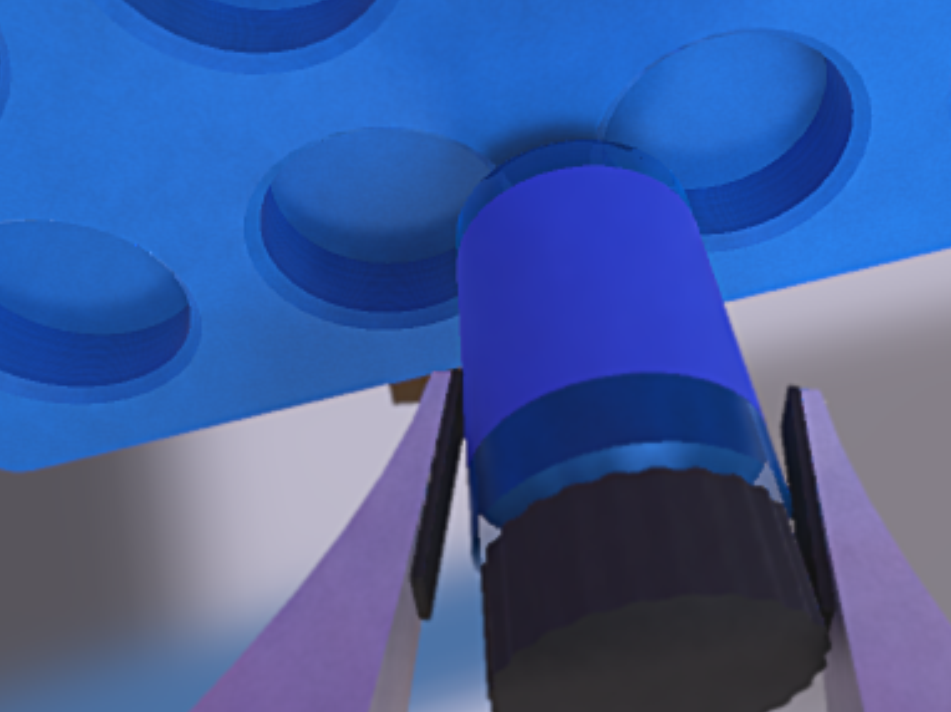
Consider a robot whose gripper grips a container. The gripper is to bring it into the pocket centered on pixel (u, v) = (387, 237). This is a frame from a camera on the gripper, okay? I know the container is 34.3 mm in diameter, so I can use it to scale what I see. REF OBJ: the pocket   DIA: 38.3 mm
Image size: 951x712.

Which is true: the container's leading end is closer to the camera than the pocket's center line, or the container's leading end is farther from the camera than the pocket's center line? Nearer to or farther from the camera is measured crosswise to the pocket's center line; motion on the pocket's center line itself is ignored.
Closer
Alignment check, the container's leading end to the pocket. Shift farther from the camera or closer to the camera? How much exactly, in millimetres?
Farther, 4.5 mm
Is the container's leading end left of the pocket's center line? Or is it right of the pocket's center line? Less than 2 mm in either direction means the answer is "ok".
Right
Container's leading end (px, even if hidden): (571, 223)
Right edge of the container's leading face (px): (672, 214)
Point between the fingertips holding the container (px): (622, 397)
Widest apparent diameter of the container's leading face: 205 px
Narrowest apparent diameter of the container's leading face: 148 px
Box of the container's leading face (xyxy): [469, 142, 672, 293]
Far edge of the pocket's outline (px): (401, 321)
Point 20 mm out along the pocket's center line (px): (384, 340)
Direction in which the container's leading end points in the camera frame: [-0.10, -0.60, 0.79]
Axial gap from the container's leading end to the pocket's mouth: 5.0 mm
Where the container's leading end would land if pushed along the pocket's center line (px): (567, 200)
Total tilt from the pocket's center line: 0°
